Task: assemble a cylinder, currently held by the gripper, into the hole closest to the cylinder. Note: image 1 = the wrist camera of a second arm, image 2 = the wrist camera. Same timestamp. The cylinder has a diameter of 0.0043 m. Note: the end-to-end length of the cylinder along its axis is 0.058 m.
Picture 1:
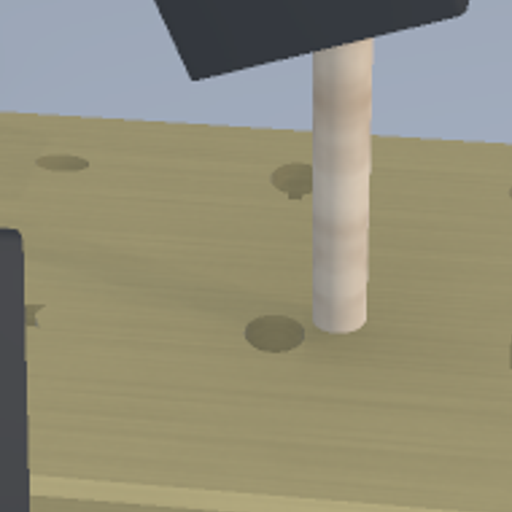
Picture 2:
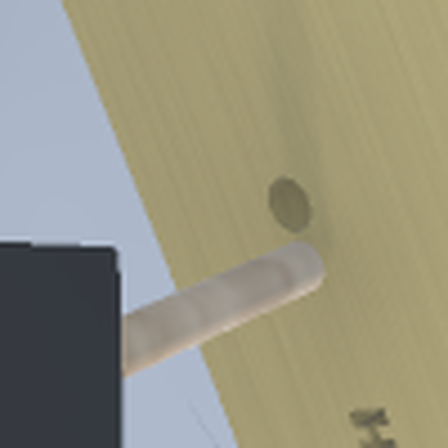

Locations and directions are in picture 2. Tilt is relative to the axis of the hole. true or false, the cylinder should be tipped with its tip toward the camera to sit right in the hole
true
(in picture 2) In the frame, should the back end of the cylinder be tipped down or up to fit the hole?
down
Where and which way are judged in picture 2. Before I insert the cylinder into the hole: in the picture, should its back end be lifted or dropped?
Dropped
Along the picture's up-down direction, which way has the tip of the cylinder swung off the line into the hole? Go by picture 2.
Downward
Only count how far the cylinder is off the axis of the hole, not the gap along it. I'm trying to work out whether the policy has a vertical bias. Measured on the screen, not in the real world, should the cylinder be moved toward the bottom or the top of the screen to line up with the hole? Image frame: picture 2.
Top
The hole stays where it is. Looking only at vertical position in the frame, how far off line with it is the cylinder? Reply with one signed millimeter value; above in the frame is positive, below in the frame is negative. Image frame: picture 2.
-5 mm
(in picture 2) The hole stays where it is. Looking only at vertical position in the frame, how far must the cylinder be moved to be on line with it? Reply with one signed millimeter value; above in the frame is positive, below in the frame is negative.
+5 mm
